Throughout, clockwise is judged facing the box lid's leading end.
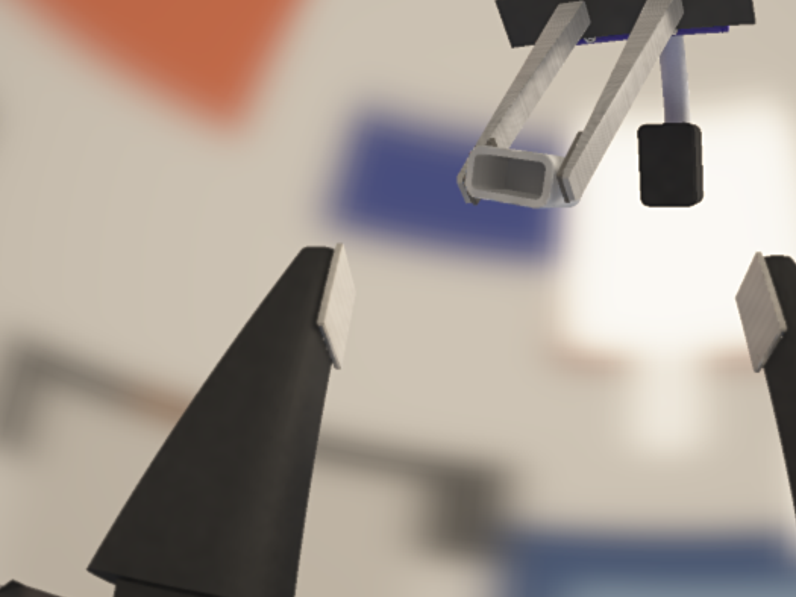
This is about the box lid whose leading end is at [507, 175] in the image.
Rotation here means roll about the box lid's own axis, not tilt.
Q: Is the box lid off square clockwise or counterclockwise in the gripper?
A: Clockwise
